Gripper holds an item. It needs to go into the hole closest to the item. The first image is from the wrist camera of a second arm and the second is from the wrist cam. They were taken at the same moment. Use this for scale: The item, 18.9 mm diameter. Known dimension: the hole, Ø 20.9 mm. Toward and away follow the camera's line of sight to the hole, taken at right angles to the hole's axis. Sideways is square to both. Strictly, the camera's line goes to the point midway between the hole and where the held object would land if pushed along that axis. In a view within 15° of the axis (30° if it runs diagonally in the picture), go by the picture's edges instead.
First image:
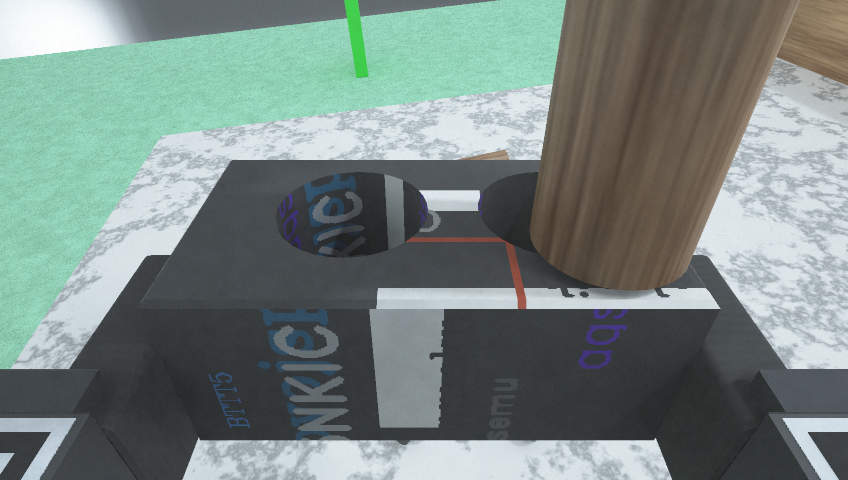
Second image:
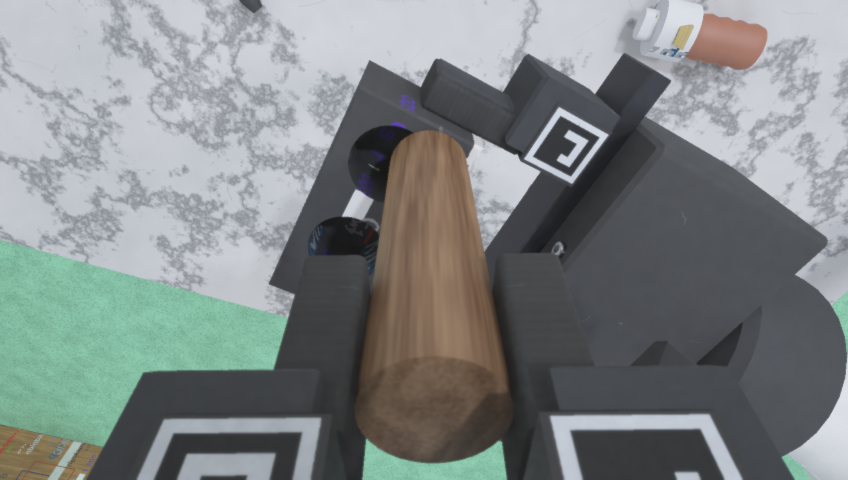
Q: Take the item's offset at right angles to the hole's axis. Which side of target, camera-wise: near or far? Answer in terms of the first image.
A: Near.
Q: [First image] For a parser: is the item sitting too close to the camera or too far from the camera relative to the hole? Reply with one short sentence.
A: It is too close to the camera.
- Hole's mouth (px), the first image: [553, 209]
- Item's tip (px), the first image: [607, 237]
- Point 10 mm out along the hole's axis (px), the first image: [566, 143]
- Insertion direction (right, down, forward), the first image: [0.00, 0.80, 0.60]
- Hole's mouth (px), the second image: [390, 166]
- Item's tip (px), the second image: [428, 167]
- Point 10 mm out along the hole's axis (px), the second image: [387, 183]
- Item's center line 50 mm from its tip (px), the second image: [431, 292]
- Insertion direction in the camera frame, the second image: [0.00, -0.51, 0.86]
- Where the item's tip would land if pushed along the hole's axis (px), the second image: [428, 165]
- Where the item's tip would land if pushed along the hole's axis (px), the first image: [604, 246]
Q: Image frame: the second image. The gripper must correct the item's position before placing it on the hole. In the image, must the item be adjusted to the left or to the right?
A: To the left
